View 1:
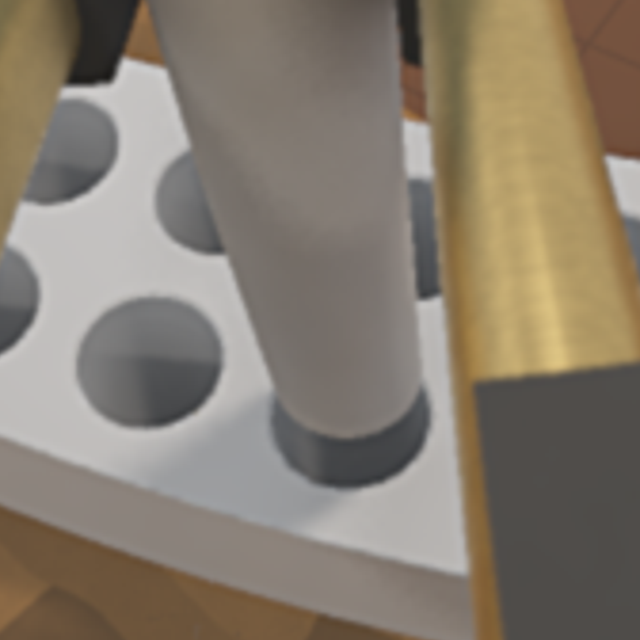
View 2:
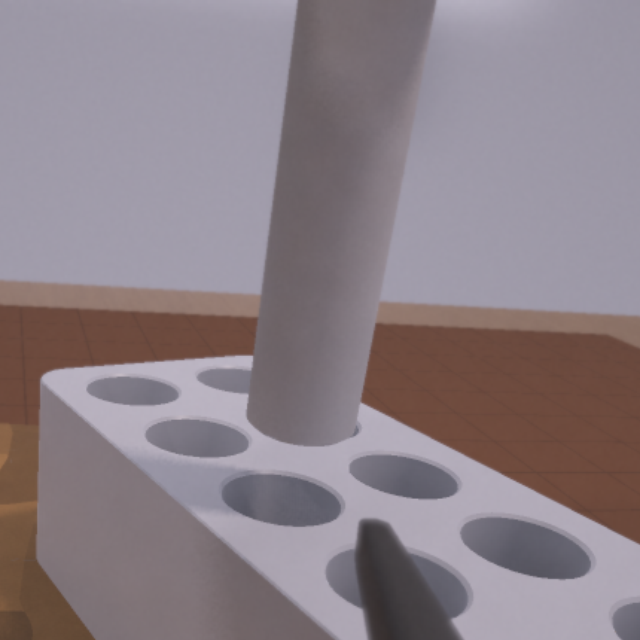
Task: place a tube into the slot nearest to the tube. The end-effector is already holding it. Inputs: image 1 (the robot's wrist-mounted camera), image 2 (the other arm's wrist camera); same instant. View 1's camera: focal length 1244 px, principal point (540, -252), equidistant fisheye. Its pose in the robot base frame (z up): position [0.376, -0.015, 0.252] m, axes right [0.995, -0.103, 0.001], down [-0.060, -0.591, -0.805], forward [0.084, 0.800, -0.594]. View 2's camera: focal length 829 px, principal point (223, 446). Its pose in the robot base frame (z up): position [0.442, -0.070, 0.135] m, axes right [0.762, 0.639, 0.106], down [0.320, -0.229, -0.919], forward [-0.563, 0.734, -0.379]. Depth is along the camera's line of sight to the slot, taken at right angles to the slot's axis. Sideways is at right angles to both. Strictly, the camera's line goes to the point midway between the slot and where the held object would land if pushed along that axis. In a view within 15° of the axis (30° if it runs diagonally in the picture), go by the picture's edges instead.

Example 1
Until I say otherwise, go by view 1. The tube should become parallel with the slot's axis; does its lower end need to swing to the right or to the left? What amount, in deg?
1.4° right
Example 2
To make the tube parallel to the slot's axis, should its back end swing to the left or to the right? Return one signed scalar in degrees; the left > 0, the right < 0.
1.4
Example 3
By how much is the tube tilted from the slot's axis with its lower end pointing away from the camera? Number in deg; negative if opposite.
3.7
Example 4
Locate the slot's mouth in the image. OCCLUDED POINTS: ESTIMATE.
(349, 415)
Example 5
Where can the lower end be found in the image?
(347, 370)
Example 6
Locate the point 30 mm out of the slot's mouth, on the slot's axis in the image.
(324, 335)
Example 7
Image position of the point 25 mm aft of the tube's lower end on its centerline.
(331, 302)
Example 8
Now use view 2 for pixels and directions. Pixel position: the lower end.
(299, 424)
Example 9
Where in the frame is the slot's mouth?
(281, 496)
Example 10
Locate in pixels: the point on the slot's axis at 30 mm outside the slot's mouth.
(301, 364)
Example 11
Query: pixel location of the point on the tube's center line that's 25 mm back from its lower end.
(317, 308)
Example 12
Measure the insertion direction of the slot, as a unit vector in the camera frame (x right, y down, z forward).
[-0.11, 0.92, 0.38]
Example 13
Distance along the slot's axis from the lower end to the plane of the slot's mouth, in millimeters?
17.4 mm
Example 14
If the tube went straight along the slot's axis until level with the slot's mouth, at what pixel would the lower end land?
(288, 498)
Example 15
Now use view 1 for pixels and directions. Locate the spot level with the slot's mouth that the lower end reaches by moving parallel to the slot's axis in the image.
(360, 414)
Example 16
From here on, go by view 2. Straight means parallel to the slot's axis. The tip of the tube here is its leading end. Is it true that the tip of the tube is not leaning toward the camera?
Yes
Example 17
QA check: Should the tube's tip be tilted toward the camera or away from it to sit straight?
The tip should be tilted 3.9° toward the camera.
